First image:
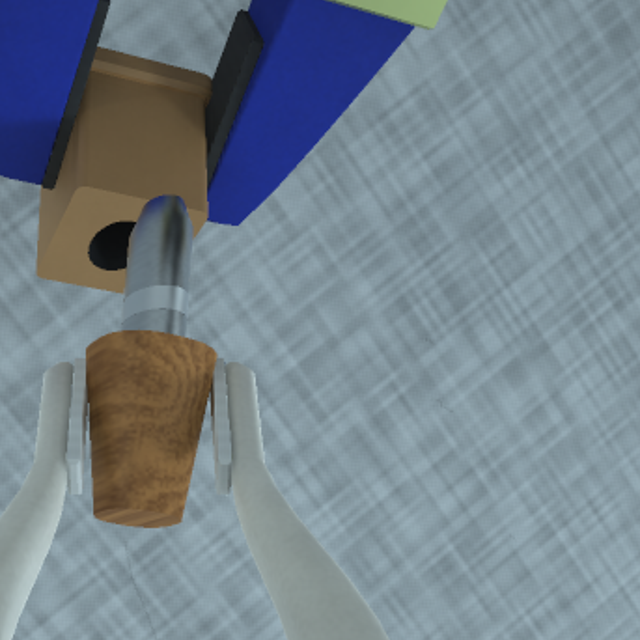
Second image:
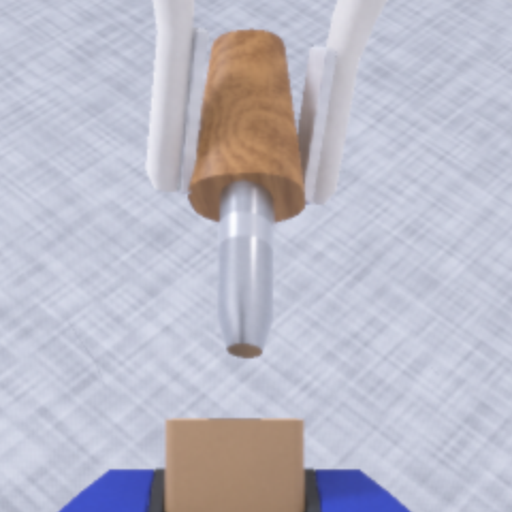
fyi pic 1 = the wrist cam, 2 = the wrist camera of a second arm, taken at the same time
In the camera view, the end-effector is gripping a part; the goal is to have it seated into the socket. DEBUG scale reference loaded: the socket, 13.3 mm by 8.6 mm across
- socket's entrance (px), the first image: [118, 246]
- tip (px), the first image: [163, 207]
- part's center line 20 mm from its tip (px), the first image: [151, 353]
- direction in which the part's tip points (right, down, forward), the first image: [0.08, -0.95, 0.30]
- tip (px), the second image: [244, 351]
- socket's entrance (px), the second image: [234, 418]
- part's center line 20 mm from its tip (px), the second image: [247, 201]
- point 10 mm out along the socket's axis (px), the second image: [234, 353]
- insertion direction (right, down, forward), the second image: [0.00, 1.00, 0.07]
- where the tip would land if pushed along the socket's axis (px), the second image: [244, 420]
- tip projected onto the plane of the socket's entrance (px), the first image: [162, 152]
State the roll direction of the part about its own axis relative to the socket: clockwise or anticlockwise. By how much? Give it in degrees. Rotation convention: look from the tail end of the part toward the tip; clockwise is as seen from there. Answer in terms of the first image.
8° clockwise
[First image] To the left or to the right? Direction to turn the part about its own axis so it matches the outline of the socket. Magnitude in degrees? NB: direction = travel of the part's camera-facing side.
8° left
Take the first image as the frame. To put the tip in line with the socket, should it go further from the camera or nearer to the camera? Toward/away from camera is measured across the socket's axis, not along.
further
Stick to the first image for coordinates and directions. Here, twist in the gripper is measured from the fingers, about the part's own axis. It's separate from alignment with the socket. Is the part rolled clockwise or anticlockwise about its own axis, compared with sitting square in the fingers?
clockwise
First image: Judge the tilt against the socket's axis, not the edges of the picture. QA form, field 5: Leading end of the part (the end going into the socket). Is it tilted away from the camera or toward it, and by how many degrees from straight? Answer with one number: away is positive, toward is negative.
-10°
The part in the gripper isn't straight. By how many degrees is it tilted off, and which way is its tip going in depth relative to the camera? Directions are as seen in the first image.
10°, tip toward the camera
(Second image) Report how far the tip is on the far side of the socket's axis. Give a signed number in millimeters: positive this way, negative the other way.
-23
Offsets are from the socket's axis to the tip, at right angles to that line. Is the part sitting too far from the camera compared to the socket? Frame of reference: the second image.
No
